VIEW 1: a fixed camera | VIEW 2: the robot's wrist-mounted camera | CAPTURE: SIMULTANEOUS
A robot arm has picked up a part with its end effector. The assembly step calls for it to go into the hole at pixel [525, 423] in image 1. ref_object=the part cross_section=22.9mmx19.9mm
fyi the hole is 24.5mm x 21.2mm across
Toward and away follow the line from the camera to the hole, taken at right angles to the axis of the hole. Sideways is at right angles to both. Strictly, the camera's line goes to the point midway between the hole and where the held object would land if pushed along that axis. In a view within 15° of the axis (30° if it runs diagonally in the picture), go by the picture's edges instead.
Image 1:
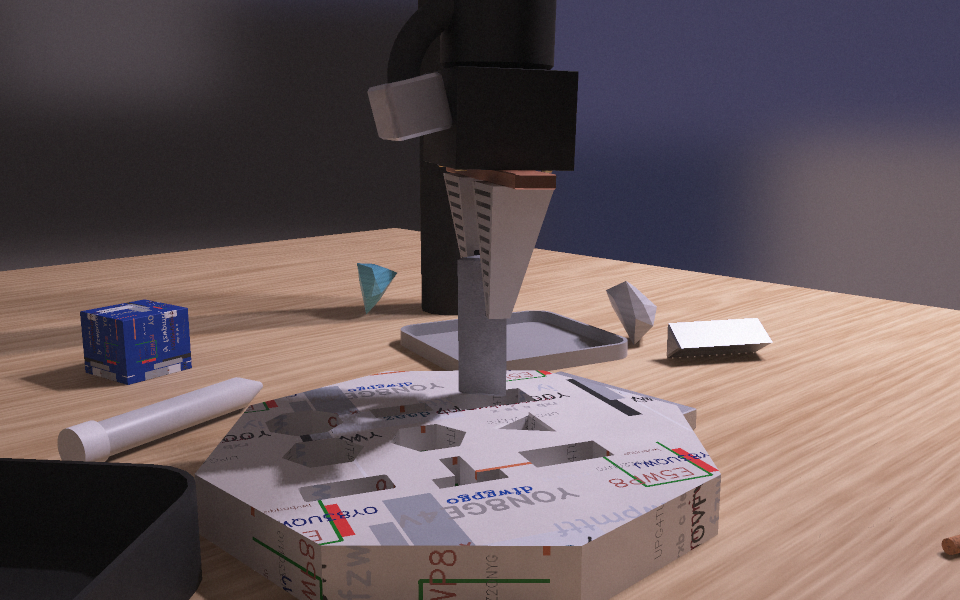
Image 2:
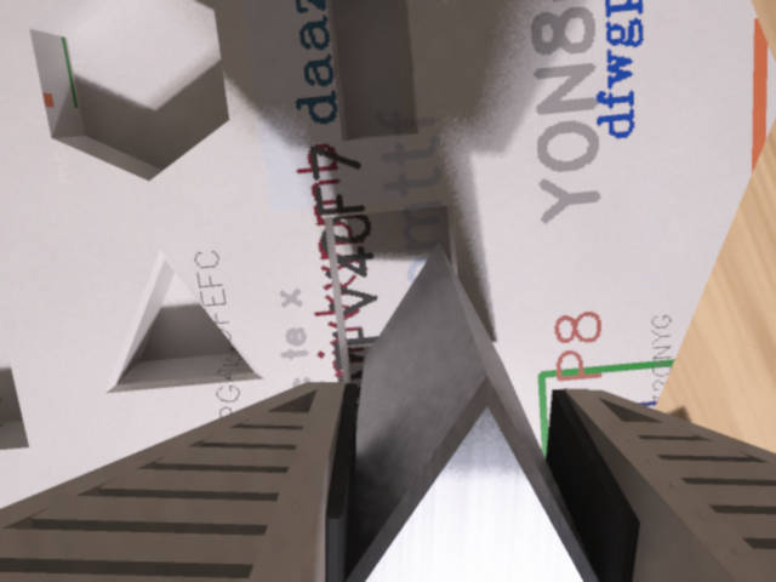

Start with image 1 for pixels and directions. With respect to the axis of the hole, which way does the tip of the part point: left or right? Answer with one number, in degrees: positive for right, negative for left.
0
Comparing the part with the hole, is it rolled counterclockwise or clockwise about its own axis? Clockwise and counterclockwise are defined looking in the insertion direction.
clockwise
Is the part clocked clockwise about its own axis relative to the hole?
yes
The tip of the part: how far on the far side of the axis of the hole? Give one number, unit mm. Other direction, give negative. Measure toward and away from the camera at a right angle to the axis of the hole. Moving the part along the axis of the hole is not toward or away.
40.3
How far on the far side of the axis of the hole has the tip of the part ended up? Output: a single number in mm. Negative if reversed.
40.3
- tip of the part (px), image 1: (485, 391)
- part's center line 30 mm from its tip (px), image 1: (485, 329)
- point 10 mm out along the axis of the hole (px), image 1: (525, 401)
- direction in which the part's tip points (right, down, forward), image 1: [0.00, 0.98, 0.20]
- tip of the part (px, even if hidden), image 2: (434, 319)
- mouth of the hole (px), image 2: (176, 341)
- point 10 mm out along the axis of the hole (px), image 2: (158, 360)
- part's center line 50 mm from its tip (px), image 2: (462, 454)
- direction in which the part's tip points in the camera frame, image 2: [0.01, -0.23, 0.97]
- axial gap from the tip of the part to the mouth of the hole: 1.8 mm
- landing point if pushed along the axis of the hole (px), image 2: (434, 316)
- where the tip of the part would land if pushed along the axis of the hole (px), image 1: (485, 395)
